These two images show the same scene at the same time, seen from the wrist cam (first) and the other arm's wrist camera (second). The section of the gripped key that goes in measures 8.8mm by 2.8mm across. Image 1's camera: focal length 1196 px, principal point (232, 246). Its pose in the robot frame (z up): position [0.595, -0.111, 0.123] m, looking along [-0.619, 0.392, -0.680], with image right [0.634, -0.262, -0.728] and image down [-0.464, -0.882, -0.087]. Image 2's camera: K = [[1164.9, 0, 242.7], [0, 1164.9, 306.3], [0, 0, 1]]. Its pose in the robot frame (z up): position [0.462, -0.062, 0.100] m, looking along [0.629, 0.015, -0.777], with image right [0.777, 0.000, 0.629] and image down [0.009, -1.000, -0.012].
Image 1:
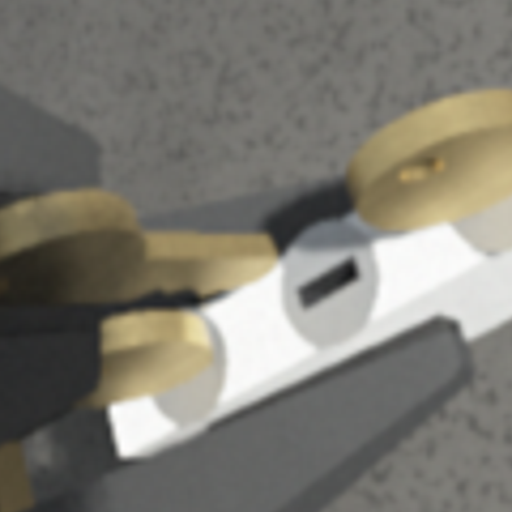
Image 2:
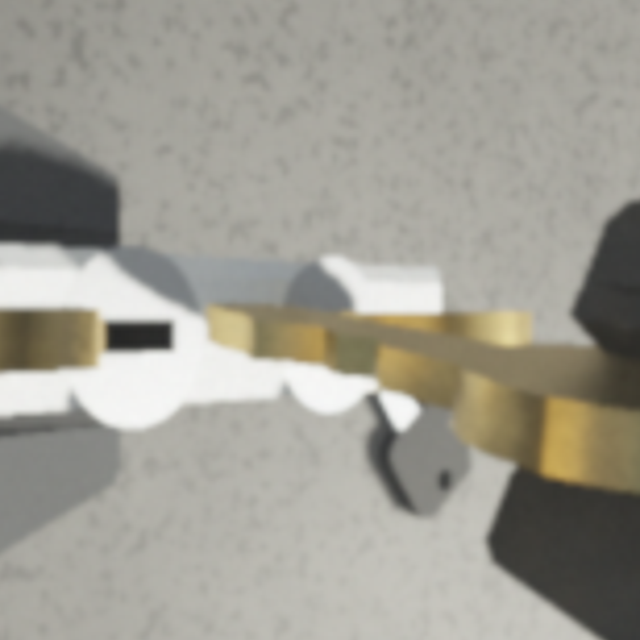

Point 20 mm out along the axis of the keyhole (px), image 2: (320, 336)
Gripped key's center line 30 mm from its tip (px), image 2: (584, 398)
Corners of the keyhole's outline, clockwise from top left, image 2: (90, 316), (177, 317), (177, 353), (90, 355)
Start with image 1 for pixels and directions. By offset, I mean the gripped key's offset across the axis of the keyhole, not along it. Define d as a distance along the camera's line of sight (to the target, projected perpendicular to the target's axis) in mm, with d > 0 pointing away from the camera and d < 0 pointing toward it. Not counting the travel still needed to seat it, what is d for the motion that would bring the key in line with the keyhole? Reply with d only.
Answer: -1.3
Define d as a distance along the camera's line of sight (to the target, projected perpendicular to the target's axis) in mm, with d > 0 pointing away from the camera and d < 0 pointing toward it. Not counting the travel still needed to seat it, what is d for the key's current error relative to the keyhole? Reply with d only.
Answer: 1.3
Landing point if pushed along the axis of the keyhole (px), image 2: (128, 322)
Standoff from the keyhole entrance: 10.7 mm
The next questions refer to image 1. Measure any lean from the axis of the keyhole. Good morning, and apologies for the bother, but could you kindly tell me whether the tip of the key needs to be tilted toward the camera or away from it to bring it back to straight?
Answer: Toward
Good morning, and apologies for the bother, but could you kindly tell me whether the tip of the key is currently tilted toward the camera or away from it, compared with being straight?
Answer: Away
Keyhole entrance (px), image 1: (328, 283)
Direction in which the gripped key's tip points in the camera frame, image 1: [0.61, 0.00, 0.79]
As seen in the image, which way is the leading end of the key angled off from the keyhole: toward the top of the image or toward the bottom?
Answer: top
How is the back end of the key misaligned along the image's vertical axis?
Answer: Tilted down
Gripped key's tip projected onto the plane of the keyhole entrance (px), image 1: (320, 278)
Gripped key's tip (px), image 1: (261, 266)
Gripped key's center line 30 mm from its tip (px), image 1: (62, 269)
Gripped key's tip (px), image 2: (219, 321)
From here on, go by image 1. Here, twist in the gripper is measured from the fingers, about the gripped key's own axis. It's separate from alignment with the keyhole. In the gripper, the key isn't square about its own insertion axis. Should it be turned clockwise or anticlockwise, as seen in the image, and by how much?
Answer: clockwise, 30°
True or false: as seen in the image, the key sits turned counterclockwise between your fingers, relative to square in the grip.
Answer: True
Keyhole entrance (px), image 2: (135, 335)
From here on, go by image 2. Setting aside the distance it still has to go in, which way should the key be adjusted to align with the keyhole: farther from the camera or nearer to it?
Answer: Farther
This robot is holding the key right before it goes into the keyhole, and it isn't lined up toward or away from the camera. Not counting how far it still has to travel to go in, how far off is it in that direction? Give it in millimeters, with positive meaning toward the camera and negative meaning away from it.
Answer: +0.8 mm
